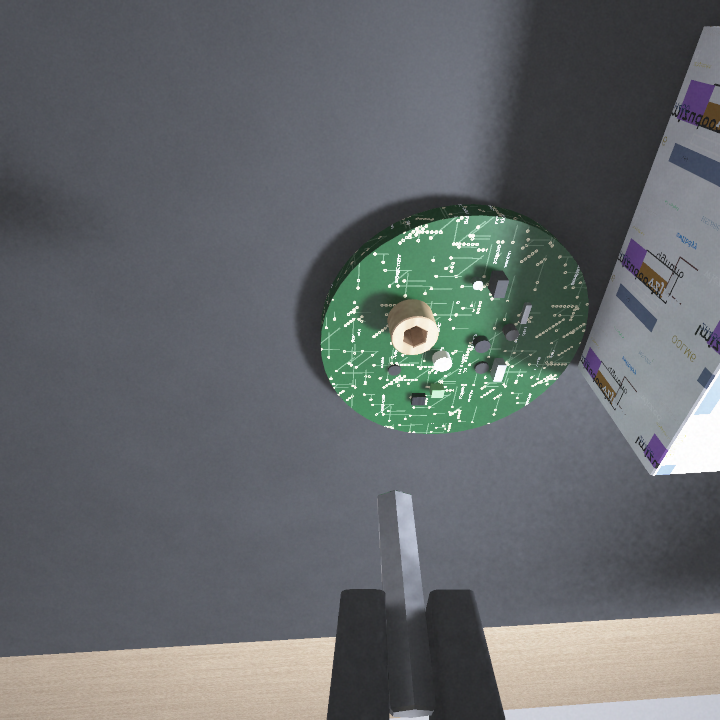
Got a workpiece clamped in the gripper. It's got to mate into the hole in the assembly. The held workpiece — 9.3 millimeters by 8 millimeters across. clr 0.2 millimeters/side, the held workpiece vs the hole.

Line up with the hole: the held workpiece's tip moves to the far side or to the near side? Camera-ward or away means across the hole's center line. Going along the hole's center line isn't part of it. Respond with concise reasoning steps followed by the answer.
Leading end at [393, 498], hole at [414, 336]
Gap along the axis ≈ 73.3 mm
Pushed straight in, it lands at [369, 325]
Its miss has a component of 20.6 px to the near side
Scale that way ≈ 2.18 px/mm
Offset = 20.6 / 2.18 = 9.4 mm
Answer: Far side
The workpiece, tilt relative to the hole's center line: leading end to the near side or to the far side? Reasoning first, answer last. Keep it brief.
Leading end at [393, 498]
30 mm back along its center line: [406, 638]
If it were straight, that would be at [413, 633]
The difference has a component of 4.7 px to the far side
At about 2.07 px/mm, that's 4.7 / 2.07 = 2.3 mm
Its rear end leans asin(2.3 / 30) = 4° that way, so its leading end points to the near side
Answer: Near side
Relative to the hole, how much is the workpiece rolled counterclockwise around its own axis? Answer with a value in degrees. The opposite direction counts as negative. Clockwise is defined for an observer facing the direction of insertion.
4
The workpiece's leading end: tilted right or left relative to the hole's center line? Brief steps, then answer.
Leading end at [393, 498]
30 mm back along its center line: [406, 638]
If it were straight, that would be at [413, 633]
The difference has a component of 8.6 px left
At about 5.16 px/mm, that's 8.6 / 5.16 = 1.7 mm
Its rear end leans asin(1.7 / 30) = 3° that way, so its leading end points right
Answer: Right
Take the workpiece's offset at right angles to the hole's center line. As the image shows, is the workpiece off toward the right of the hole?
No
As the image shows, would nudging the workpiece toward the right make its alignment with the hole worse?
No
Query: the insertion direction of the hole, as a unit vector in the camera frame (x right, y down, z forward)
[-0.07, -0.63, 0.77]
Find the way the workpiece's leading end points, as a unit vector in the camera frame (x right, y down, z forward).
[-0.03, -0.69, 0.72]
